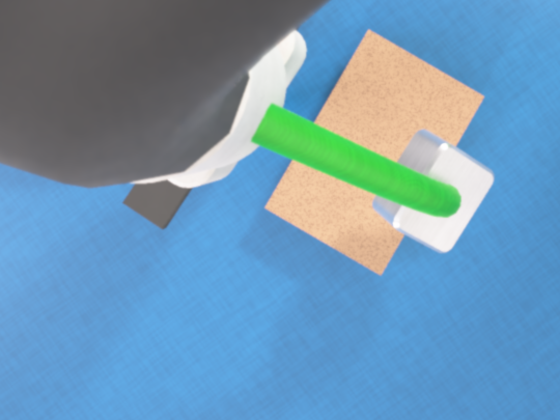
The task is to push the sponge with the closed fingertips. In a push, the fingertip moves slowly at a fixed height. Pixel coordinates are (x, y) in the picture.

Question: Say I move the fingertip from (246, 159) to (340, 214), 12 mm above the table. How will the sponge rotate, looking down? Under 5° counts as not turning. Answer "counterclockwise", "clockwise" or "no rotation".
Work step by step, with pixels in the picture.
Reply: In the picture, it goes mostly right.
The center of mass is at (375, 151).
The push's line passes below the center of mass.
Pushing right, below the center of mass, turns it counterclockwise.
Answer: counterclockwise
